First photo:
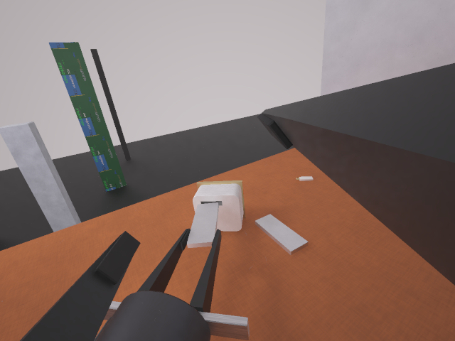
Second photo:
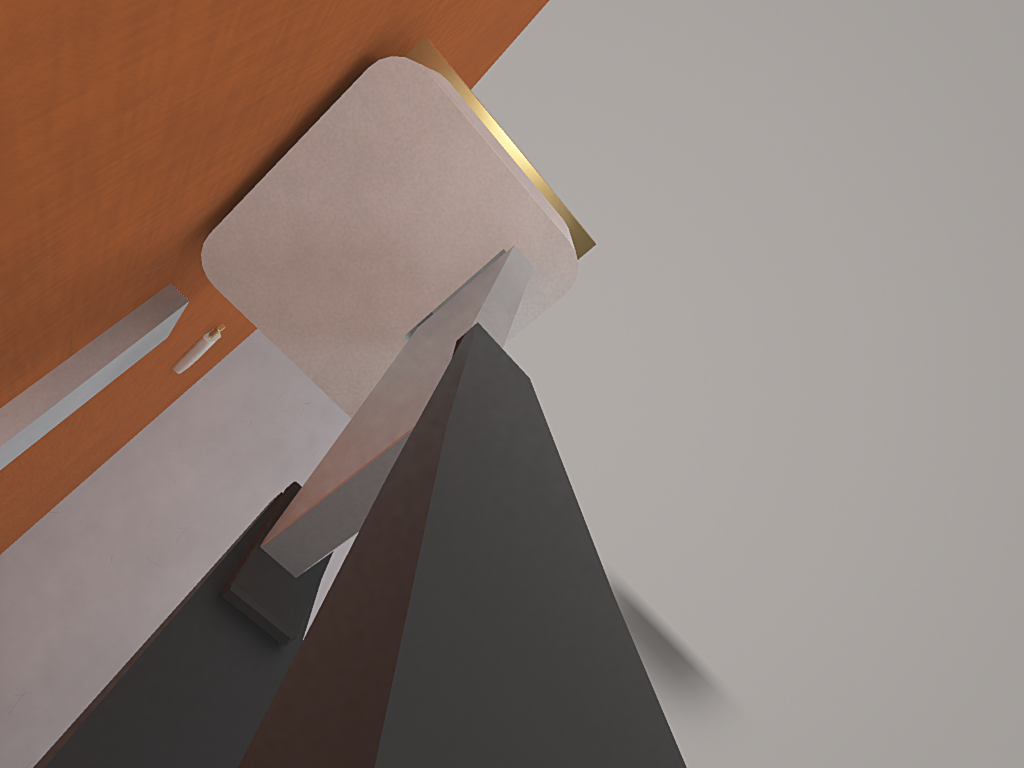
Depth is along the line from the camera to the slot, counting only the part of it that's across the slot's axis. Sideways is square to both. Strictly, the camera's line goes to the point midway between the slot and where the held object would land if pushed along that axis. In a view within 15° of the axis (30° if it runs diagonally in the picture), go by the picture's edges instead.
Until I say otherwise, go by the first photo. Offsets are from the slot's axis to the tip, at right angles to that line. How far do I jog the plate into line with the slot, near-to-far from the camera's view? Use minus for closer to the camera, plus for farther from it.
-2.2 mm
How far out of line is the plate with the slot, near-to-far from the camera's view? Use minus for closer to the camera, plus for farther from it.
+2.2 mm
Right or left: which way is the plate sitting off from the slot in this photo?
left
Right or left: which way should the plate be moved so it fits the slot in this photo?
right
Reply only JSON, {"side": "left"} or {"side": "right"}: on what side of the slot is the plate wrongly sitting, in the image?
{"side": "left"}
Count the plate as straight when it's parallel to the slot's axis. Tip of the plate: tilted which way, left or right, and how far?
7° to the left
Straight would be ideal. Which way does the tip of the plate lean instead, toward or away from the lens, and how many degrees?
Away from the lens, 3°
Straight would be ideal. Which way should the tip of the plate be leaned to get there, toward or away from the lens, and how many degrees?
Toward the lens, 3°
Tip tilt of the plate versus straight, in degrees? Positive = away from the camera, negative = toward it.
+3°
